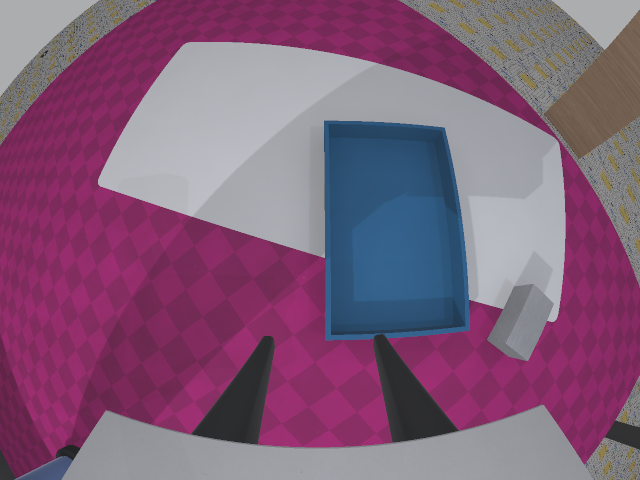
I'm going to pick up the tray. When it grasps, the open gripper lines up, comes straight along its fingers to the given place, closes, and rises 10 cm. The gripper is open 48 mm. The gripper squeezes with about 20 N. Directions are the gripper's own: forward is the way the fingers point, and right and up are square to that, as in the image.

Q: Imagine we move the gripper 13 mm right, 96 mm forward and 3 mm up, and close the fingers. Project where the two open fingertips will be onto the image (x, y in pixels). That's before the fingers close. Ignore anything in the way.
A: (308, 263) and (368, 262)

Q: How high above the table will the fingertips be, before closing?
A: 14 mm

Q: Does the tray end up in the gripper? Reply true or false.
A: true

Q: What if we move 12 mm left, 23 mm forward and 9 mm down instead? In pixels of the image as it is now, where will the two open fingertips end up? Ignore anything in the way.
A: (261, 329) and (344, 329)

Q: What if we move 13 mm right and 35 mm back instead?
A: (296, 397) and (419, 390)
